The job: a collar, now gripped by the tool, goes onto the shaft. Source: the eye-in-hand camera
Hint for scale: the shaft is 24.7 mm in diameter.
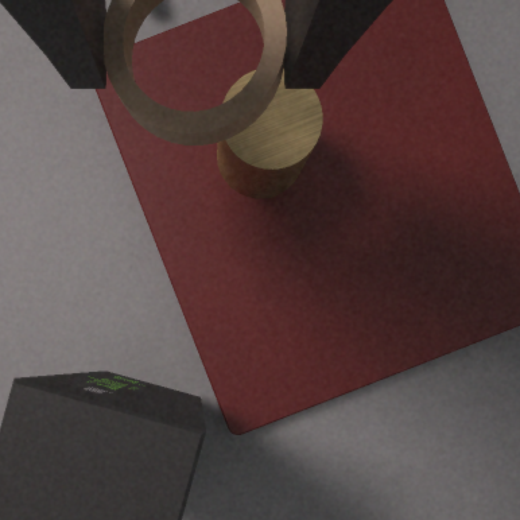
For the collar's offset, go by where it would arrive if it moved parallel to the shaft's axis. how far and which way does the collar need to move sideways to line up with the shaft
17.9 mm right
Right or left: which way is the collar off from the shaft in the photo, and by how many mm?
Left, 17.9 mm
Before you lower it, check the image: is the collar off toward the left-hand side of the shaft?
Yes
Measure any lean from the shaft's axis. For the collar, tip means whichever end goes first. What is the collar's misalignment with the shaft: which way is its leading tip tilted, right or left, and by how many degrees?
Right, 6 degrees
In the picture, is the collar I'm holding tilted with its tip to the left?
No
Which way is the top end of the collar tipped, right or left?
It's tipped left.
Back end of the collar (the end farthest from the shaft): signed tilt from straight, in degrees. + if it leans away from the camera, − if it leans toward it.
-4°
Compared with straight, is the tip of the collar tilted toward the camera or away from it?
The tip is tilted 4° away from the camera.
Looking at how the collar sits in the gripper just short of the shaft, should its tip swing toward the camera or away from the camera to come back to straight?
Its tip should swing 4° toward the camera.
